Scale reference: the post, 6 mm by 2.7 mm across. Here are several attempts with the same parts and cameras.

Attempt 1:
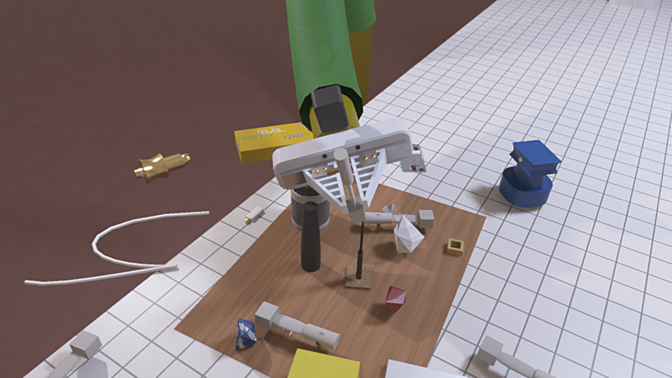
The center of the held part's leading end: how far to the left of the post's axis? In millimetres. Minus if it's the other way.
5
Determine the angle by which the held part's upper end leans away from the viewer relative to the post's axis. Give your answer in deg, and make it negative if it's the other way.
-8
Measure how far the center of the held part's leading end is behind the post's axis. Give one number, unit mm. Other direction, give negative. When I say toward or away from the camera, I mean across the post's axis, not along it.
1
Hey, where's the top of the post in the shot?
(362, 223)
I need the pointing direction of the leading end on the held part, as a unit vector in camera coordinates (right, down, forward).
[0.21, 0.69, 0.69]

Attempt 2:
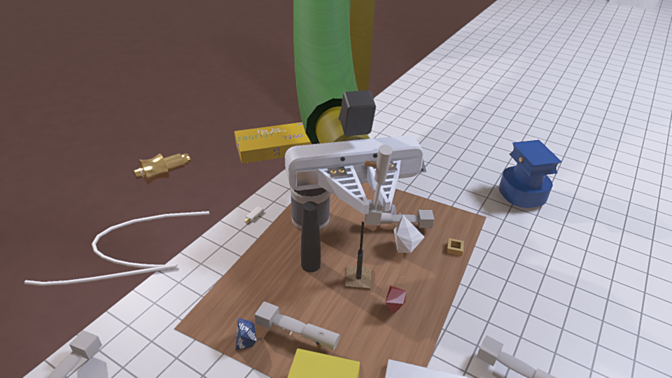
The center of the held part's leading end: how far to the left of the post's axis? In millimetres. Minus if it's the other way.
-8
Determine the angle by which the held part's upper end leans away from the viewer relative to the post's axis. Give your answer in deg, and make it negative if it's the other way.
0
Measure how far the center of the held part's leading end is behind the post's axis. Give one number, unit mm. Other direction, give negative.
0
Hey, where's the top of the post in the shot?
(362, 223)
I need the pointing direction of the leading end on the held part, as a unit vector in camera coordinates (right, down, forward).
[-0.10, 0.78, 0.62]

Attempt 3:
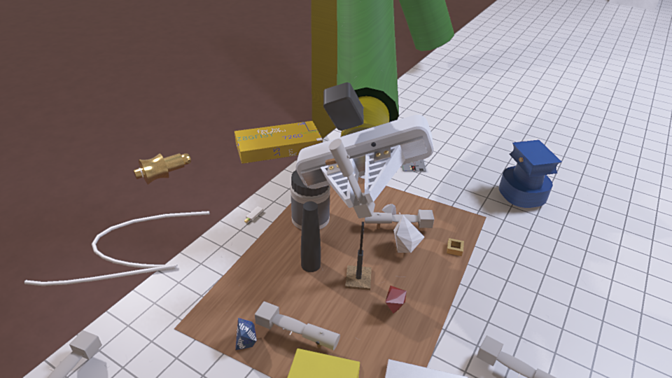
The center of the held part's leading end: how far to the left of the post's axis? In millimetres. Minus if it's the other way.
-3
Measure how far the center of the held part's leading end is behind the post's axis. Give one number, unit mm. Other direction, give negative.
1
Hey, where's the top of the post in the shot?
(362, 223)
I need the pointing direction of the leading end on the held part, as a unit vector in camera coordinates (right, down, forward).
[0.37, 0.75, 0.55]

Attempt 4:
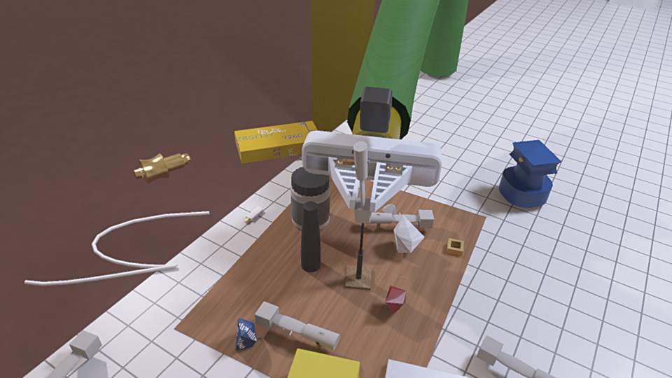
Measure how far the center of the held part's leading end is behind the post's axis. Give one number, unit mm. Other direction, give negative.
-1
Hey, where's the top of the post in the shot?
(362, 223)
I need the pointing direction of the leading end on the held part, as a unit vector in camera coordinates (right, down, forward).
[0.06, 0.79, 0.61]

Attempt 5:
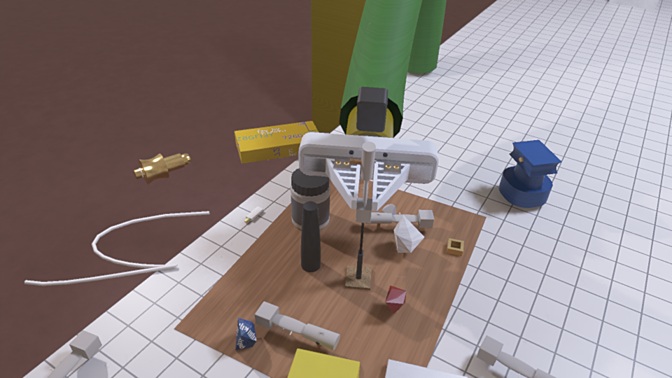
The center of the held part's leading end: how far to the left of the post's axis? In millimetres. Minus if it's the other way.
0
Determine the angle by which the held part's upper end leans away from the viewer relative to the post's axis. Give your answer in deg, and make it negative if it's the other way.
0
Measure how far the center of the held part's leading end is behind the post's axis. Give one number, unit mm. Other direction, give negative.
0
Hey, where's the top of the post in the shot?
(362, 223)
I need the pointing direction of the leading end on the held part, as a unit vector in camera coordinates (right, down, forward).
[-0.03, 0.79, 0.62]

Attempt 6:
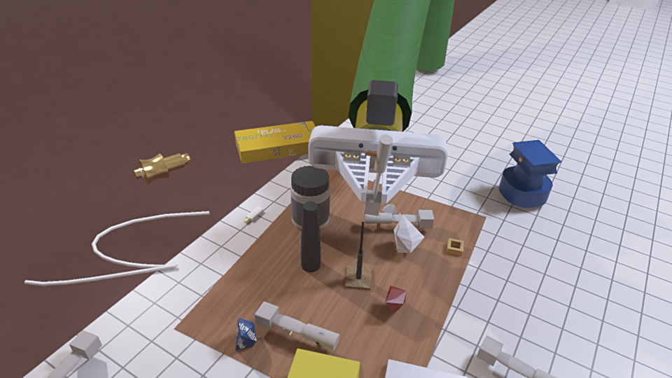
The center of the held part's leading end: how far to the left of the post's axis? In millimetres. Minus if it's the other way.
-7
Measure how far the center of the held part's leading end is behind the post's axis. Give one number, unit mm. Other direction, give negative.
7
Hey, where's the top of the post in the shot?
(362, 223)
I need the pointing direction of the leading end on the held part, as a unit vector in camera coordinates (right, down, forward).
[-0.12, 0.78, 0.62]
